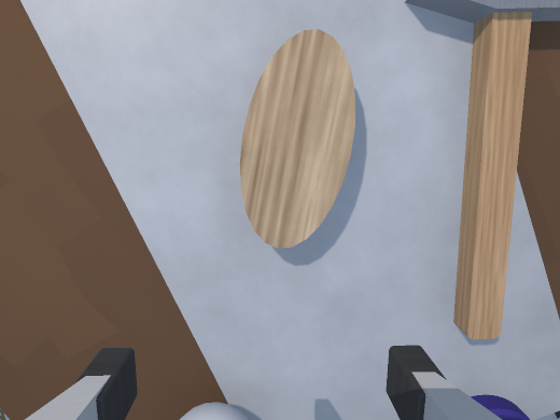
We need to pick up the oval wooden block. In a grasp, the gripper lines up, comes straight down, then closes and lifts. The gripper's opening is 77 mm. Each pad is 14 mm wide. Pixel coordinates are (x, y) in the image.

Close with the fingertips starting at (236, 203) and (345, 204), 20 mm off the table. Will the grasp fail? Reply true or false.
false
